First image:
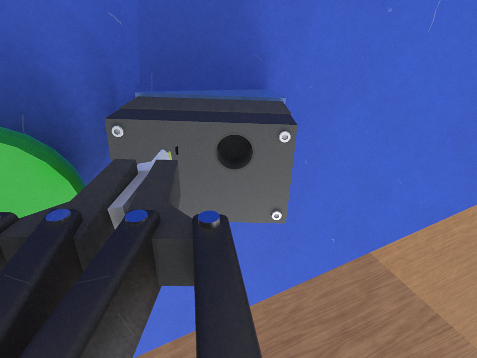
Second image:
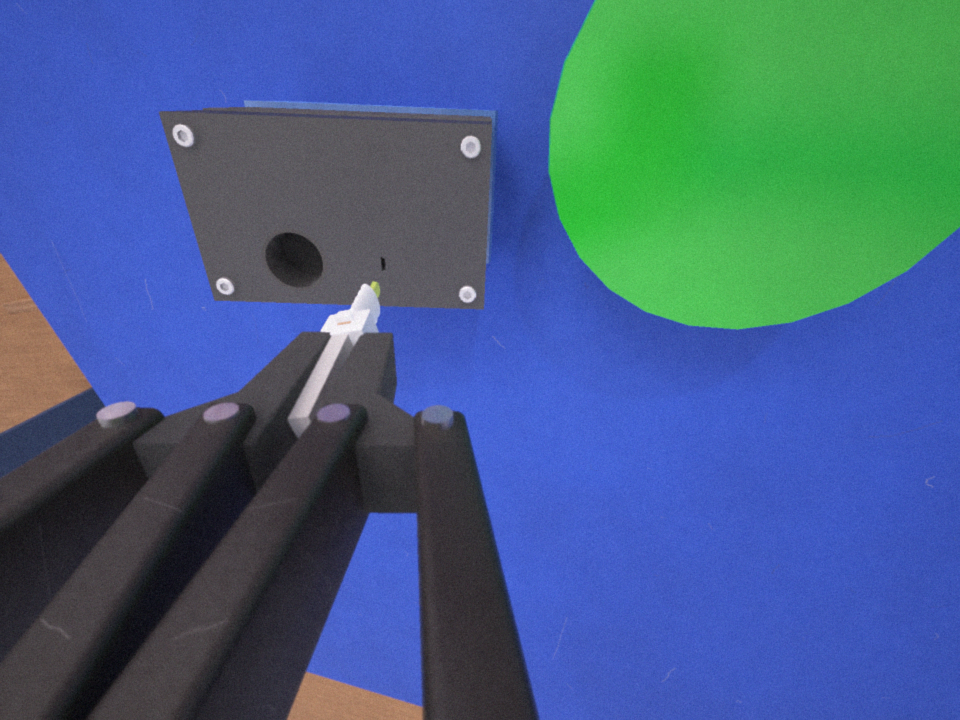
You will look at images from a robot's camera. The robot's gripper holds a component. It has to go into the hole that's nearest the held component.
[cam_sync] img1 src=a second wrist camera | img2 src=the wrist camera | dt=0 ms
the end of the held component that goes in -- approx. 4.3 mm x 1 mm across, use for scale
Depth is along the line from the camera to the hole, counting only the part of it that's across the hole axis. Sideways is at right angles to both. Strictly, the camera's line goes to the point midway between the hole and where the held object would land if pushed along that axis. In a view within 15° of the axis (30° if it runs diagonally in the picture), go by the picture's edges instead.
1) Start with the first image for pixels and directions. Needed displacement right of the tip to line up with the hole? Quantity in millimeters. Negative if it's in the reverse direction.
+1.6

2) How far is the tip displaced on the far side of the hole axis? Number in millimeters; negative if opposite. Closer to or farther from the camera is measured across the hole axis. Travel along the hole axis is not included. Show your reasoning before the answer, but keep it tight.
The first image: tip at (170, 154), hole at (176, 150)
The second image: tip at (378, 284), hole at (383, 263)
Let g be the gap along the axis, d the offset away from the first image's camera, and s the offset to the right in the first image
s ≈ -1.6 mm
In the first image it looks 2.8 mm out along the axis: 0.38 g + 0.92 d + 0.01 s = 2.8
In the second image it looks 5.9 mm out along the axis: 0.37 g - 0.93 d + 0.06 s = 5.9
Solving: g = 11.7 mm, d = -1.8 mm
=> -1.8

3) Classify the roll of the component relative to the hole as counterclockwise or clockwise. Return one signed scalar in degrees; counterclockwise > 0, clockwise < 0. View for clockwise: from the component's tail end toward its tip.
+12

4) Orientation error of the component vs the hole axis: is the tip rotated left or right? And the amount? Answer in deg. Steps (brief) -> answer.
Tip at (170, 154)
10 mm back along its center line: (165, 161)
If it were straight, that would be at (165, 163)
The difference has a component of 0.9 px left
At about 2.53 px/mm, that's 0.9 / 2.53 = 0.4 mm
Its tail end leans asin(0.4 / 10) = 2° that way, so its tip points right
=> 2° right
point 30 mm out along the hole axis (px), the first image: (163, 177)
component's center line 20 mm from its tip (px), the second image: (362, 318)
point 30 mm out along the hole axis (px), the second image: (360, 302)
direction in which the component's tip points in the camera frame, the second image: [0.01, -0.57, 0.82]
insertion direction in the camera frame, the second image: [0.00, -0.51, 0.86]
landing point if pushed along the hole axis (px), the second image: (385, 271)
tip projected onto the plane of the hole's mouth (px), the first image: (175, 145)

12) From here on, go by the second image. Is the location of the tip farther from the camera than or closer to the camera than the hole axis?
farther

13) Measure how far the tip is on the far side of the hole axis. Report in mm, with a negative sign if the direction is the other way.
+1.7
